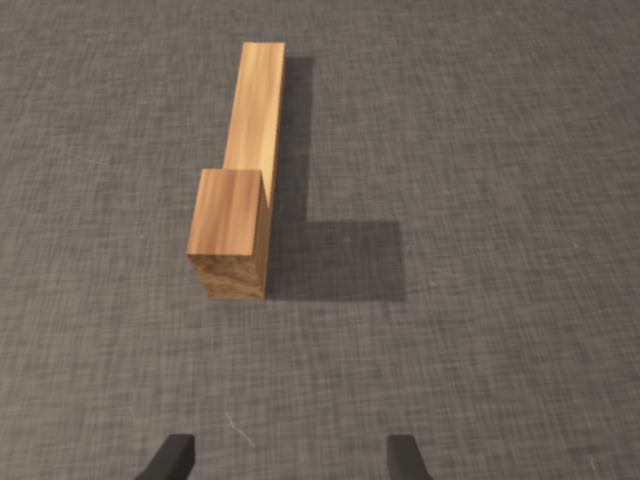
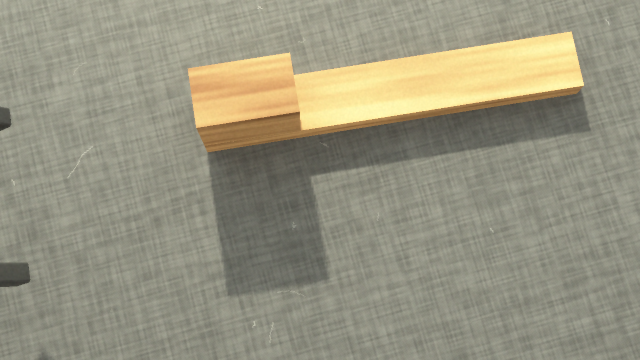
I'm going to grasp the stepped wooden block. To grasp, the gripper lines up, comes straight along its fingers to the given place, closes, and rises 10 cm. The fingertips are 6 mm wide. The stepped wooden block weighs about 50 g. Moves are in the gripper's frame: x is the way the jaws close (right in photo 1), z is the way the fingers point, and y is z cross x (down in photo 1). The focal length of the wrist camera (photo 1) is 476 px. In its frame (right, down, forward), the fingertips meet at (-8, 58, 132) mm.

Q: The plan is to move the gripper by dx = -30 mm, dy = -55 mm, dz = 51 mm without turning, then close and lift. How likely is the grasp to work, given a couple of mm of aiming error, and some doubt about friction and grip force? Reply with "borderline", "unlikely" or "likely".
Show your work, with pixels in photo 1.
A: Open fingertips: (149, 241) and (289, 241)
Their height above the table: 47 mm
Way in: clear.
Between the pads: nothing. They close 5 mm short of it.
Answer: unlikely

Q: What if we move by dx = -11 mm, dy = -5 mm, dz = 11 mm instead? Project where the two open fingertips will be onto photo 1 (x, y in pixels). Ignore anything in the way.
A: (170, 414) and (346, 414)

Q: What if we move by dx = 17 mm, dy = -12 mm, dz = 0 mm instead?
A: (255, 408) and (448, 408)
